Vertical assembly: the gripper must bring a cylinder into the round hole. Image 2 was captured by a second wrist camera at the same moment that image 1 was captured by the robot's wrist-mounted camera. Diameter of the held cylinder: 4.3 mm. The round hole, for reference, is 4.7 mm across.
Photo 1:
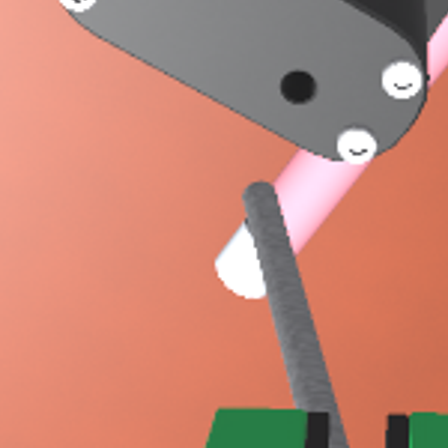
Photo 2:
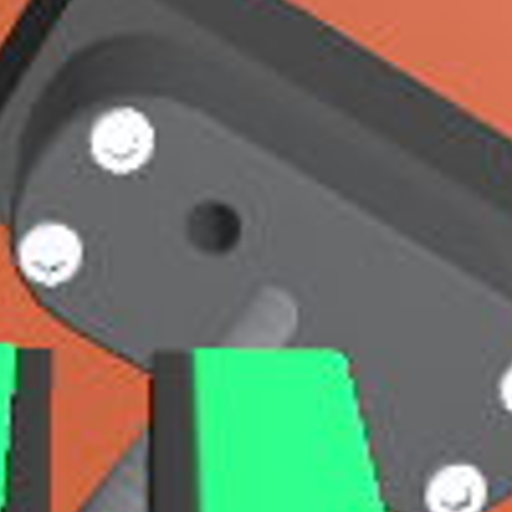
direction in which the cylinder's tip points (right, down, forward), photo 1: [-0.22, -0.67, 0.71]
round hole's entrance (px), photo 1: (299, 87)
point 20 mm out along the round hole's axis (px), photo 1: (291, 158)
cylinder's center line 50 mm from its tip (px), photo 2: (130, 501)
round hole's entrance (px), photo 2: (211, 229)
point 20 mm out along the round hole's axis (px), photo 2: (220, 298)
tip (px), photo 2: (270, 314)
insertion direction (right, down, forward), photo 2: [-0.01, -0.31, 0.95]
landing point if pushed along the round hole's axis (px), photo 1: (273, 94)
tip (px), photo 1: (259, 194)
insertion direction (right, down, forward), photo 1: [0.00, -0.61, 0.79]
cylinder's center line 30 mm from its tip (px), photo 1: (301, 352)
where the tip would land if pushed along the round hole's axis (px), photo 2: (253, 218)

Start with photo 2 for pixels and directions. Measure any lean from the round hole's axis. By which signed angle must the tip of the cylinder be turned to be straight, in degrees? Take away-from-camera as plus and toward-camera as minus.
-7.0°

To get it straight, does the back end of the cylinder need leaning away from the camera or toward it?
Away from the camera

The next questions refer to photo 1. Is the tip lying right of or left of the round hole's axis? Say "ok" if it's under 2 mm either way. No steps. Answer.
left
